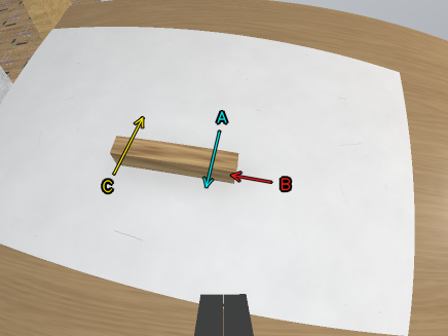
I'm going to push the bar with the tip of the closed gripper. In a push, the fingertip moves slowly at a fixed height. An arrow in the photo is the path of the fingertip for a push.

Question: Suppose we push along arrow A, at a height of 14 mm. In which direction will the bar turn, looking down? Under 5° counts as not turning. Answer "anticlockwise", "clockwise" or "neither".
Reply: clockwise
